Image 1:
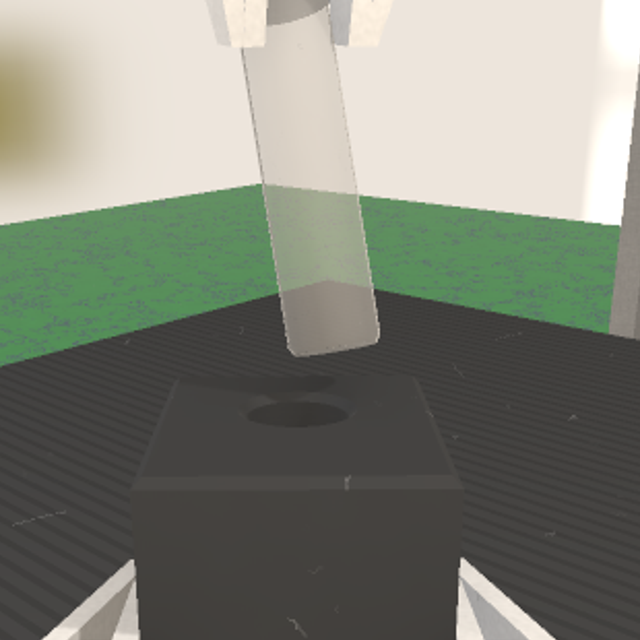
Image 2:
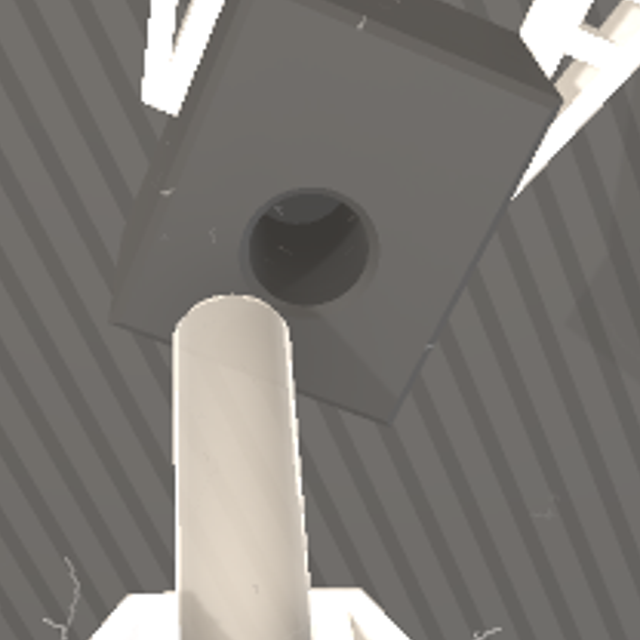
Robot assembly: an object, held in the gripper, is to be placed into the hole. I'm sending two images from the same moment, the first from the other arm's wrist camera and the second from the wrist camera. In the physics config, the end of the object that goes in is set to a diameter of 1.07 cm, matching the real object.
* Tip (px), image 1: x=335, y=349
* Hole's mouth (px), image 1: x=297, y=408
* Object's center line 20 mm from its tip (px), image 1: x=308, y=177
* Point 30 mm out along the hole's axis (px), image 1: x=295, y=120
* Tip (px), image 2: x=231, y=332
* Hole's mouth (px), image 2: x=309, y=254
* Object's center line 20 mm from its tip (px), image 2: x=238, y=499
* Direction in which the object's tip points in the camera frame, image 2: [-0.01, -0.76, 0.65]
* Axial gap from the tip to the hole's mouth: 4.5 mm
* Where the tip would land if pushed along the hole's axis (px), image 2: x=230, y=312
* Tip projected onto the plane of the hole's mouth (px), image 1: x=335, y=387

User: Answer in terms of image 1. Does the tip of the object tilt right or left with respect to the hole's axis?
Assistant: Right

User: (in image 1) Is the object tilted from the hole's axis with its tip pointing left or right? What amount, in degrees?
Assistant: 9.2 deg right

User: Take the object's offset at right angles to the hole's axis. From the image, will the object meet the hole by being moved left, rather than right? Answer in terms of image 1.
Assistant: Yes

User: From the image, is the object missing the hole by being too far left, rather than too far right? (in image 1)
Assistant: No

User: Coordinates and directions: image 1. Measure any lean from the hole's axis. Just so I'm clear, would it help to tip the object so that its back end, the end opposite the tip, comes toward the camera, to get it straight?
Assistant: Yes

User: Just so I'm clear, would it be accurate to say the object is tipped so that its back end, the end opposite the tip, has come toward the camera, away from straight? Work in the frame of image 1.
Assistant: No

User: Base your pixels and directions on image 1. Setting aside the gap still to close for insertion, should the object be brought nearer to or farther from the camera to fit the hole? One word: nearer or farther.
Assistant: nearer

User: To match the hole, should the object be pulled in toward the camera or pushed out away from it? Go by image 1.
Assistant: Pulled in
